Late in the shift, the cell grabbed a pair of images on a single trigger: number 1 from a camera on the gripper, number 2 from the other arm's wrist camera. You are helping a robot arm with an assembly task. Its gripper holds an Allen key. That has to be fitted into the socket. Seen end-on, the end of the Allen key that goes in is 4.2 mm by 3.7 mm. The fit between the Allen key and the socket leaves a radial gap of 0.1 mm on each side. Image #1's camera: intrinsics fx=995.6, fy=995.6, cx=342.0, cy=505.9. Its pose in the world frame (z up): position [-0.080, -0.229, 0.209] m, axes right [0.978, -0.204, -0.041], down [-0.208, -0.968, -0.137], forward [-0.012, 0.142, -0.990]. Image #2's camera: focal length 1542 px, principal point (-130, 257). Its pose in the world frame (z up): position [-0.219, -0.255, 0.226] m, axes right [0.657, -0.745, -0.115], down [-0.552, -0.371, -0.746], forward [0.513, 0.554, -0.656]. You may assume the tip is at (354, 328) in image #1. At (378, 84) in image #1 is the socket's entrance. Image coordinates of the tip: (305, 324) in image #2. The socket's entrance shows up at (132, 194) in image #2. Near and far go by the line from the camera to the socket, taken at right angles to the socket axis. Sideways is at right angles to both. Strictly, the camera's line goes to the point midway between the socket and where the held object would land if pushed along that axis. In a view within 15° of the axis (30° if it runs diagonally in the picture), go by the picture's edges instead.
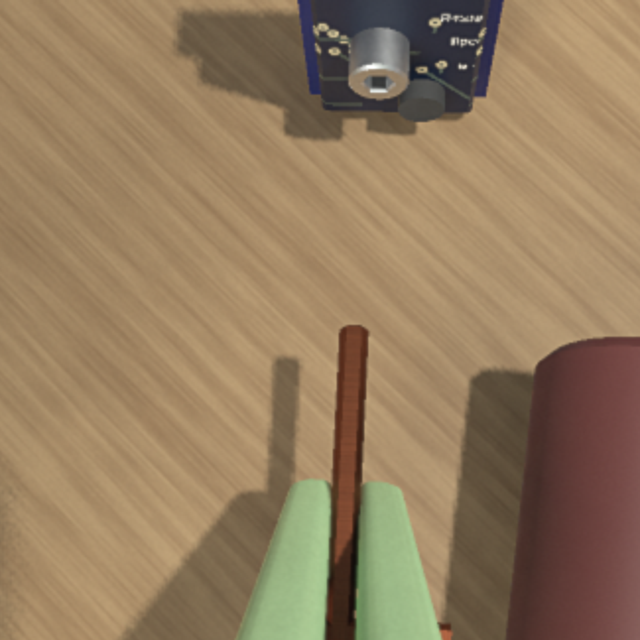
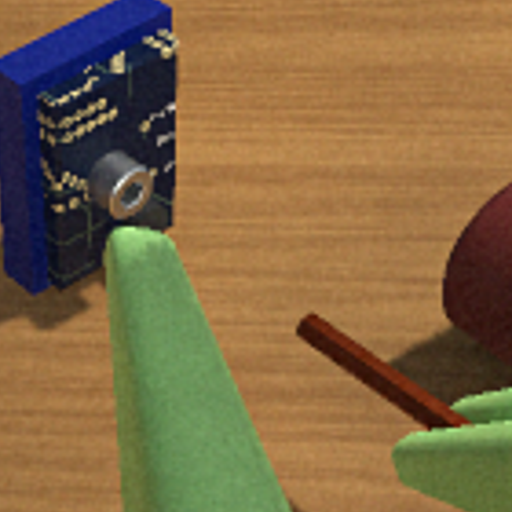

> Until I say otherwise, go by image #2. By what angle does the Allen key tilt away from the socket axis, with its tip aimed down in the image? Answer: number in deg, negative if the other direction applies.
-0.2
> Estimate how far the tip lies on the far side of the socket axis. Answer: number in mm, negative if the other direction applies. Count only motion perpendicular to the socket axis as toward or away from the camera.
-1.8
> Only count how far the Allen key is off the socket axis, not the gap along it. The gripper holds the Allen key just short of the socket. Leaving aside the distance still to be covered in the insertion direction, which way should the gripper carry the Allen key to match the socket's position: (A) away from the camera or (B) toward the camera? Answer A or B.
A
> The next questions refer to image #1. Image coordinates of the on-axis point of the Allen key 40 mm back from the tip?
(340, 610)
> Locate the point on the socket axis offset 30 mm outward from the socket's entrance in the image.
(370, 278)
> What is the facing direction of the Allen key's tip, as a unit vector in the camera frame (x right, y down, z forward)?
[0.05, -0.99, 0.14]
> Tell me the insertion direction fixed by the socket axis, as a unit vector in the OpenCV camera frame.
[0.04, -0.99, 0.14]
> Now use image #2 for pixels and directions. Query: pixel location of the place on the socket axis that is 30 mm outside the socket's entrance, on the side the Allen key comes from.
(273, 293)
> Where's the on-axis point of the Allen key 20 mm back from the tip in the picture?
(418, 404)
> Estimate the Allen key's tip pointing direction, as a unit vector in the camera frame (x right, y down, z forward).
[-0.56, -0.50, 0.67]
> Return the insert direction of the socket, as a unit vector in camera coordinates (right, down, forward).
[-0.56, -0.50, 0.66]
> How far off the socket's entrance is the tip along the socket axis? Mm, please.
37.8 mm
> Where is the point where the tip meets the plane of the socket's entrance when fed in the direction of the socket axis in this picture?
(123, 196)
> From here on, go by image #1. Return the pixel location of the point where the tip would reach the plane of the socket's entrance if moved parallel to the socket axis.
(364, 81)
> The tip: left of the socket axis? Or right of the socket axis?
left
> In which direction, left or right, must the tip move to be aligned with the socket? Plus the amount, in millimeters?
right, 2.0 mm
